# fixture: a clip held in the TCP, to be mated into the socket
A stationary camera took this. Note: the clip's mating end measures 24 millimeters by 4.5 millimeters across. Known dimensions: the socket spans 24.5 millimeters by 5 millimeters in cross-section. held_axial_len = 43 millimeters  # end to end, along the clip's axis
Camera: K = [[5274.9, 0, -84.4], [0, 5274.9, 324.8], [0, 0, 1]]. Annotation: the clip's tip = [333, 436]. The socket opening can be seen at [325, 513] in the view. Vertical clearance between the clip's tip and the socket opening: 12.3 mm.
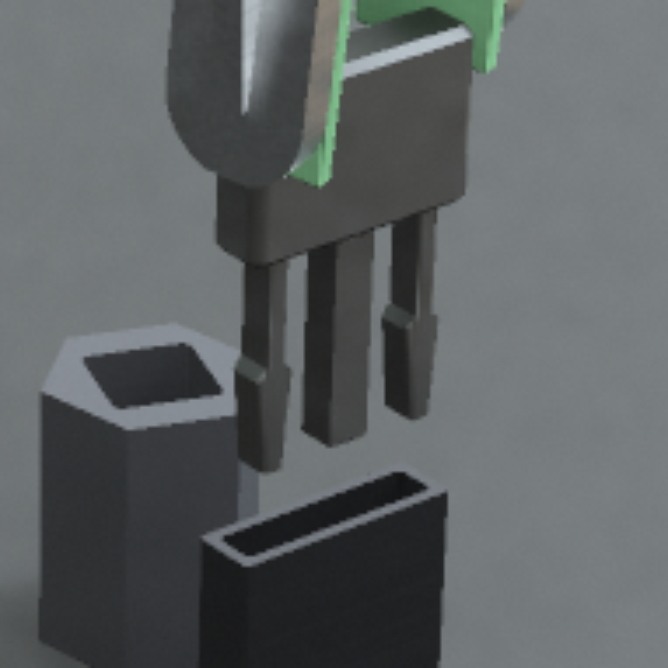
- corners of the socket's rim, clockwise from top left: [217, 538], [400, 469], [431, 488], [248, 558]
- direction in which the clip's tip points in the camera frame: [0.00, 0.89, 0.46]
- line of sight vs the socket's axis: 60 degrees
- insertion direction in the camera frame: [0.00, 0.89, 0.46]
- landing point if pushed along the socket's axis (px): [329, 542]
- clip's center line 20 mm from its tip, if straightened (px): [340, 260]
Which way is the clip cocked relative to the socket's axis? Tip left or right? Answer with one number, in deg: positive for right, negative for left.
0
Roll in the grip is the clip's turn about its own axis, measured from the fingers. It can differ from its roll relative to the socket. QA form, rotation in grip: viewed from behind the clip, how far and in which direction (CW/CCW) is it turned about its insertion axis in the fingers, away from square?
17° CW
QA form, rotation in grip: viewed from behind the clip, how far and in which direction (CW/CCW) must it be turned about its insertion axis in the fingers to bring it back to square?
17° CCW
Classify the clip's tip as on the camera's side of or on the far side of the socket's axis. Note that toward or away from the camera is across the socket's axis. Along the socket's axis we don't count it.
camera's side
